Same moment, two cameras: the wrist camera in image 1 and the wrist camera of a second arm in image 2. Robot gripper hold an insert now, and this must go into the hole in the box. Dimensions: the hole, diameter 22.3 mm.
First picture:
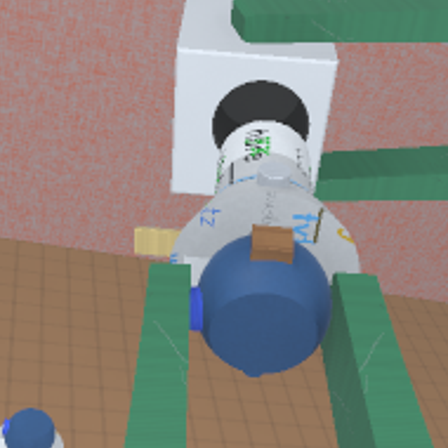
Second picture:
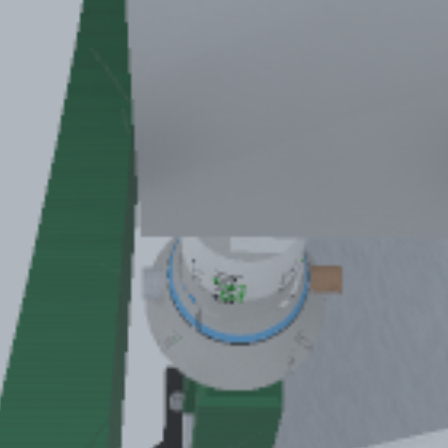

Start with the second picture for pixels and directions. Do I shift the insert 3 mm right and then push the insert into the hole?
Yes. It's already straight, so go ahead.
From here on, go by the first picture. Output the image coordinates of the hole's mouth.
(260, 127)
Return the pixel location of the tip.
(263, 161)
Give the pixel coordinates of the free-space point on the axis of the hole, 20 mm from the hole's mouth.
(261, 168)
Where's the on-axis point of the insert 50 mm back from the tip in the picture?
(263, 309)
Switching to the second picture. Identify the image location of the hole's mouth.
(277, 127)
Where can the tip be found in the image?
(247, 202)
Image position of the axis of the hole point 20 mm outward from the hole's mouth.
(266, 196)
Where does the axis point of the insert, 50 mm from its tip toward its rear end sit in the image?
(233, 315)
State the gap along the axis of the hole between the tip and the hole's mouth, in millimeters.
22 mm
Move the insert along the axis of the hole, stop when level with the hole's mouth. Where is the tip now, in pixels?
(257, 127)
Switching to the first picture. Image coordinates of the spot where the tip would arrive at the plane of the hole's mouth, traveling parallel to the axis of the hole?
(262, 117)
